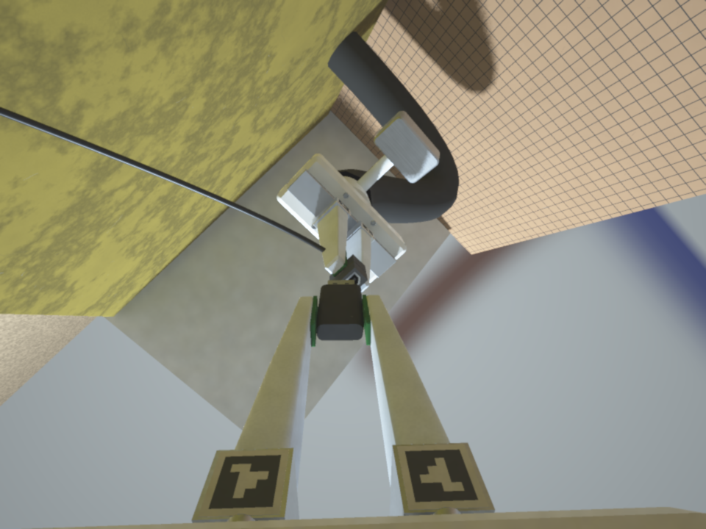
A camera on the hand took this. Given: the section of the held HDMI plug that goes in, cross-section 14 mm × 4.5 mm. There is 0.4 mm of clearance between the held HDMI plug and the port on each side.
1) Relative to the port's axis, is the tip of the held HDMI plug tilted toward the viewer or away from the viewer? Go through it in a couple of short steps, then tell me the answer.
Tip at [341, 283]
30 mm back along its center line: [340, 311]
If it were straight, that would be at [341, 309]
The difference has a component of 2.3 px away from the viewer
At about 1.93 px/mm, that's 2.3 / 1.93 = 1.2 mm
Its rear end leans asin(1.2 / 30) = 2° that way, so its tip points toward the viewer
=> Toward
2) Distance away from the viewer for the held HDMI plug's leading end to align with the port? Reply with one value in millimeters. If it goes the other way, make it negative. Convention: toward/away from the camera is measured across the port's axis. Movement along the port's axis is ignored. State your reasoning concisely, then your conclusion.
Tip at [341, 283], port at [348, 285]
Gap along the axis ≈ 6.1 mm
Pushed straight in, it lands at [341, 279]
Its miss has a component of 6.8 px toward the viewer
Scale that way ≈ 1.67 px/mm
Offset = 6.8 / 1.67 = 4.1 mm
=> 4.1
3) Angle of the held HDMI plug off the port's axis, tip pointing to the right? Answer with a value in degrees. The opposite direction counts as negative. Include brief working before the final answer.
Tip at [341, 283]
30 mm back along its center line: [340, 311]
If it were straight, that would be at [341, 309]
The difference has a component of 1.7 px to the left
At about 2.17 px/mm, that's 1.7 / 2.17 = 0.8 mm
Its rear end leans asin(0.8 / 30) = 2° that way, so its tip points to the right
=> 2
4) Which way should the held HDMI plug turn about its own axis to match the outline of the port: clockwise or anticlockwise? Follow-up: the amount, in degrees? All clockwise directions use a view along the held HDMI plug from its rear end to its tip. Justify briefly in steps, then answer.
Across its tip, its midline runs from [328, 283] to [354, 283]
Matched to the port, that would run from [331, 291] to [350, 275]
So it's rolled about 44° clockwise
=> 44° anticlockwise
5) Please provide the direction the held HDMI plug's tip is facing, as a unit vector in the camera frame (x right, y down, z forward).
[0.00, -0.39, 0.92]
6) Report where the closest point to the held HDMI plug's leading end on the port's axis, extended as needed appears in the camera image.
[348, 290]
